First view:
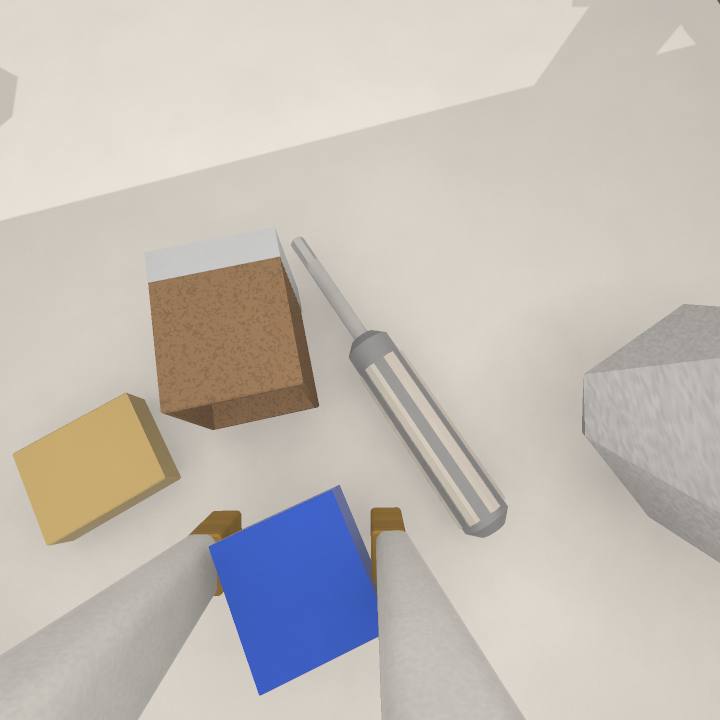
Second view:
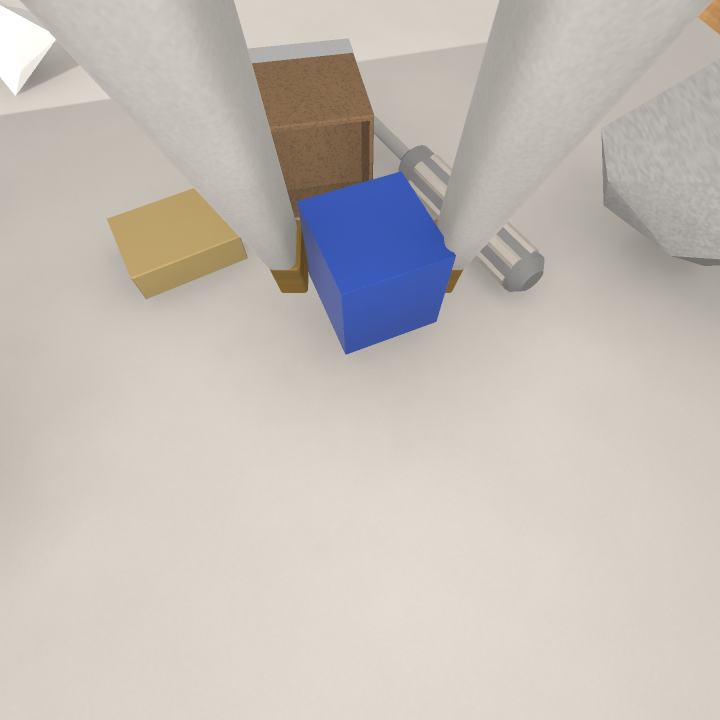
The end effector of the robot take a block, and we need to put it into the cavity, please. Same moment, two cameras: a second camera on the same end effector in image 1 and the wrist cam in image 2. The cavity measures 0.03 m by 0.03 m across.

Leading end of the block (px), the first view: x=283, y=511
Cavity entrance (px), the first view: x=251, y=410
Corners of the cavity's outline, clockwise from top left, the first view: x=169, y=413, x=298, y=385, x=314, y=407, x=215, y=429
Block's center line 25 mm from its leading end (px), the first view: x=323, y=614
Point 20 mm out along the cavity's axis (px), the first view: x=263, y=486
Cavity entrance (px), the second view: x=321, y=173
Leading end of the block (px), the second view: x=351, y=226
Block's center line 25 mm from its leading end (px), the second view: x=387, y=295
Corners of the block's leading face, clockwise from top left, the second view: x=296, y=200, x=401, y=170, x=393, y=246, x=308, y=273
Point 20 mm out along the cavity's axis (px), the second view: x=332, y=219
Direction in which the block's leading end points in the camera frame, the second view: [-0.39, -0.83, 0.40]
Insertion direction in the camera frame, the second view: [-0.19, -0.87, 0.46]
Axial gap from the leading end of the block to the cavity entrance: 26.8 mm
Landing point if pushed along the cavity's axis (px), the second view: x=335, y=163
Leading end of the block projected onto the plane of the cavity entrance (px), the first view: x=266, y=404

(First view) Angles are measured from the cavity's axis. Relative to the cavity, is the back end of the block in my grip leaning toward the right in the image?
Yes

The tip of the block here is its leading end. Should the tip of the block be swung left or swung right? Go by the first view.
It should be swung right.

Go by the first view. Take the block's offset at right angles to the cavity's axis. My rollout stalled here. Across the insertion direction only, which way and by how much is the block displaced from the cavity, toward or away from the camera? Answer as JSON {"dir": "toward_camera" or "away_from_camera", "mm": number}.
{"dir": "toward_camera", "mm": 3.6}
